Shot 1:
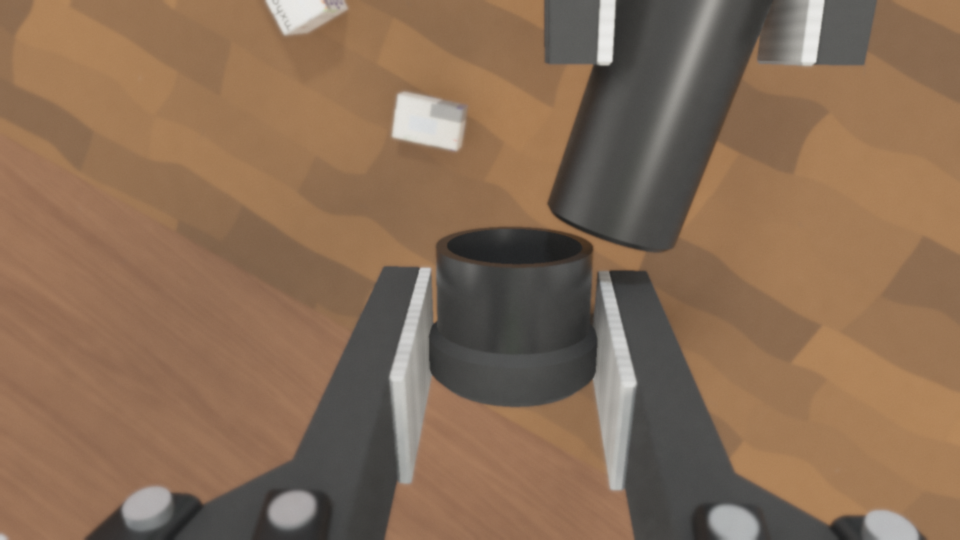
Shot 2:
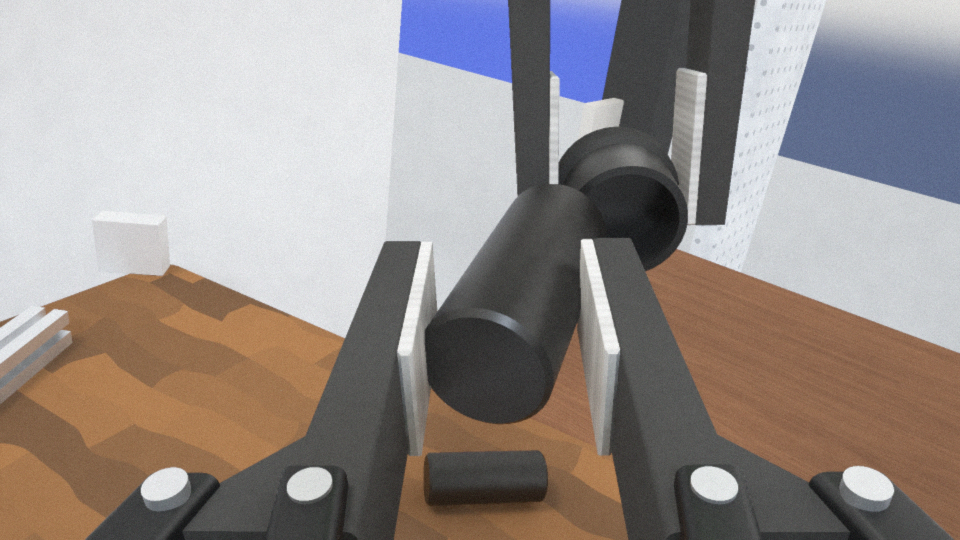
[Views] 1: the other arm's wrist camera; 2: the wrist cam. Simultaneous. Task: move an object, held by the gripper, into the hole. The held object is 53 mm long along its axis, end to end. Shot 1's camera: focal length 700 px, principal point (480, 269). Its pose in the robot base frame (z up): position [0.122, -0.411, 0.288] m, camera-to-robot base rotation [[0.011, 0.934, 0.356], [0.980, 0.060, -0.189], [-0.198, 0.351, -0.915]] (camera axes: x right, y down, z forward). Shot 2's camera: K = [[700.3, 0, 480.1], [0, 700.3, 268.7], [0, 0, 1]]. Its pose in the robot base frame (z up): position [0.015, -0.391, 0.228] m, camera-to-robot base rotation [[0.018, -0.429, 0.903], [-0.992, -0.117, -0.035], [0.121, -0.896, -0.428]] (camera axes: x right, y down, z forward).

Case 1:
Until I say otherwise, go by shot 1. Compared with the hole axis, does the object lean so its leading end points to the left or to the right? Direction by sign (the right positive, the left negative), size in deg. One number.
-16
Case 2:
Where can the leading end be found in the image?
(608, 229)
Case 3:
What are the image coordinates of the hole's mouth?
(514, 244)
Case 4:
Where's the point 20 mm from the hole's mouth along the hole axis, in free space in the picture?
(516, 127)
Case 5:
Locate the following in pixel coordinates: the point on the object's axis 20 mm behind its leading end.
(650, 114)
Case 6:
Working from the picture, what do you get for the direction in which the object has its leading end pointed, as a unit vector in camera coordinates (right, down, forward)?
[-0.29, 0.91, 0.29]
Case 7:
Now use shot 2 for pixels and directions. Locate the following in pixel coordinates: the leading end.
(555, 229)
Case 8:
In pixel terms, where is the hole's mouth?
(626, 223)
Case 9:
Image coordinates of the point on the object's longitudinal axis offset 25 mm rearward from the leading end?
(526, 285)
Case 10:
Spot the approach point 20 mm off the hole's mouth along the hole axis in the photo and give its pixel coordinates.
(642, 266)
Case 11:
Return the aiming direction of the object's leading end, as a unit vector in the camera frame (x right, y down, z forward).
[0.31, -0.47, 0.82]
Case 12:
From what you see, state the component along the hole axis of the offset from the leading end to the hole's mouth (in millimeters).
3.1
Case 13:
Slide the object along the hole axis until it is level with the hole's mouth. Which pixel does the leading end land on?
(554, 223)
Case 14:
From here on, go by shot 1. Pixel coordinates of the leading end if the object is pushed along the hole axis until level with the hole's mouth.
(607, 246)
